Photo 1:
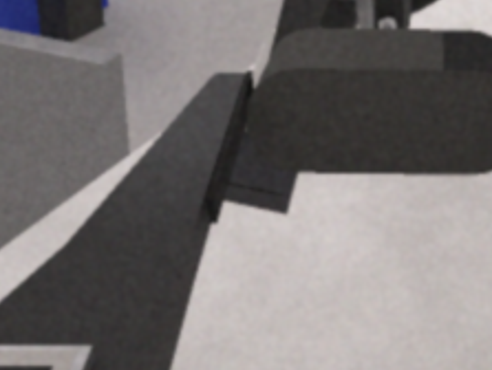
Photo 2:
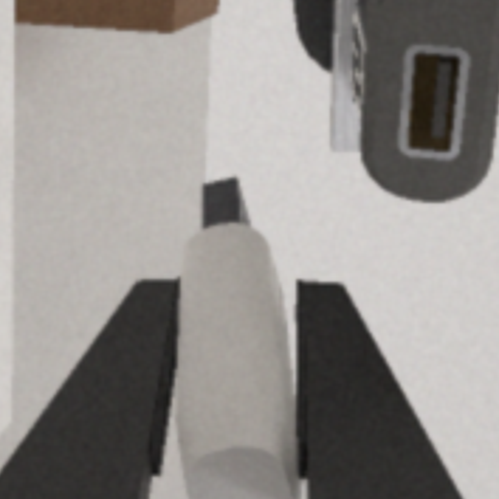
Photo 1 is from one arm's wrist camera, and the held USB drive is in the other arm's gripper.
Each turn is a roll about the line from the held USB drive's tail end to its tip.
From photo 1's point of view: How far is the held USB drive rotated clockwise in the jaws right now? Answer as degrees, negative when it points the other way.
13

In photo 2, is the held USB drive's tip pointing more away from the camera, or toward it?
Away

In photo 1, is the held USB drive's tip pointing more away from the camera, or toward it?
Toward
